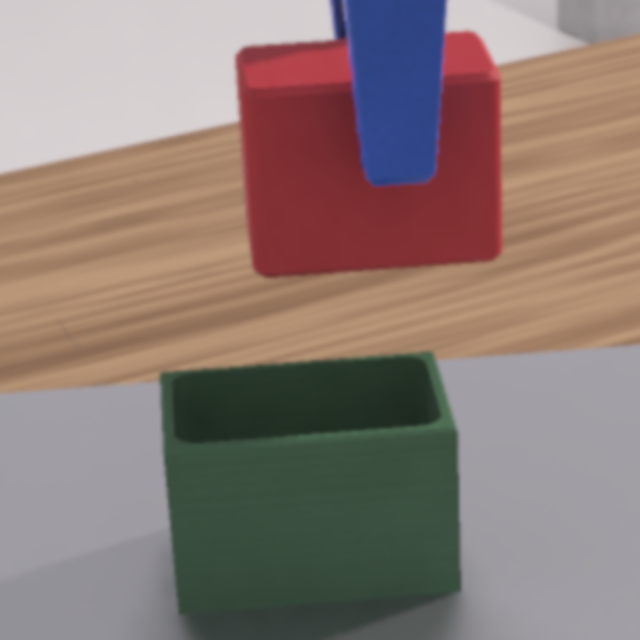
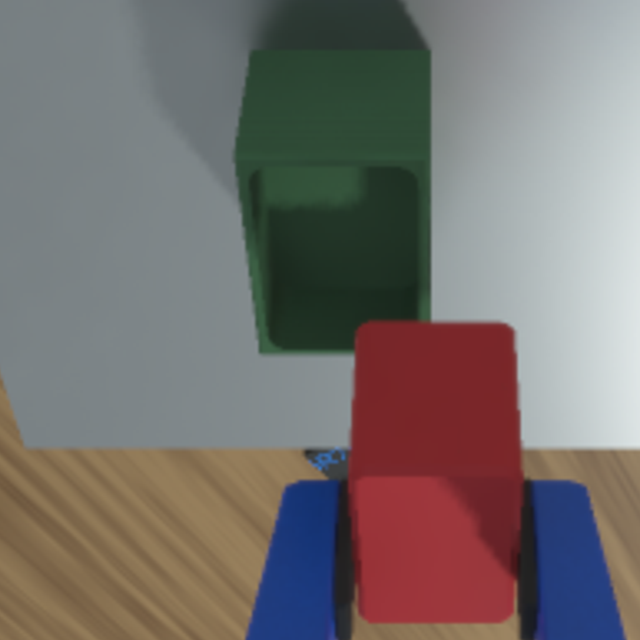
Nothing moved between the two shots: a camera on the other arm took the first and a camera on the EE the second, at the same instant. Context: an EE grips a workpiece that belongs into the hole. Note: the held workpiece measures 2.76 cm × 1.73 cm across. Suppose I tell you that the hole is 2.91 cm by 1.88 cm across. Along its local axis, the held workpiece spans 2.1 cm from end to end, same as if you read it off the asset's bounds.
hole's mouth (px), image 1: (303, 398)
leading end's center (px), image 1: (372, 244)
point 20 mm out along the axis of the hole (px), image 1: (293, 227)
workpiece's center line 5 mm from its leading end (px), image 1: (370, 202)
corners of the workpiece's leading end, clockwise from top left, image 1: (253, 228), (477, 212), (497, 261), (261, 278)
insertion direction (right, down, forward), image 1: [0.04, 0.85, 0.52]
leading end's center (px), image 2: (435, 401)
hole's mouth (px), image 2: (338, 264)
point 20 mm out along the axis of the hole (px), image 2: (329, 392)
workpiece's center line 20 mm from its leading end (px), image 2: (435, 545)
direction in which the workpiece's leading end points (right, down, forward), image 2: [0.00, -0.71, 0.70]
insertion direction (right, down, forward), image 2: [0.00, -0.71, 0.70]
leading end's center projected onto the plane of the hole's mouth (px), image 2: (435, 320)
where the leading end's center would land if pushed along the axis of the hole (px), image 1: (376, 351)

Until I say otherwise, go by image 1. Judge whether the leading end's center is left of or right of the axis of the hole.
right

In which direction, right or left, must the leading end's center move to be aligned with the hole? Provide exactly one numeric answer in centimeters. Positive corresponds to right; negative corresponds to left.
-0.85

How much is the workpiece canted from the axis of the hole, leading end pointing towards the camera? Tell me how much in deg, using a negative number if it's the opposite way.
0

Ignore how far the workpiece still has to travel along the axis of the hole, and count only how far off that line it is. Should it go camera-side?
Yes.

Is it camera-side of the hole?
No.

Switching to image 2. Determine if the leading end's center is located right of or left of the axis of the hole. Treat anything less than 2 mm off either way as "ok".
right

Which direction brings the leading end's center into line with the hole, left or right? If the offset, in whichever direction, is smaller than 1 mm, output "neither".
left

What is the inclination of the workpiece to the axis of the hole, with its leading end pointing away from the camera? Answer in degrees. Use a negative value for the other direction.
0

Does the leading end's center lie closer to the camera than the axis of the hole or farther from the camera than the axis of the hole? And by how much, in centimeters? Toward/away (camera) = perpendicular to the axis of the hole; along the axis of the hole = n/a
farther, 0.87 cm

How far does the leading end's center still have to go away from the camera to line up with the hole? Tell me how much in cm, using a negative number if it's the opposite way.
-0.87
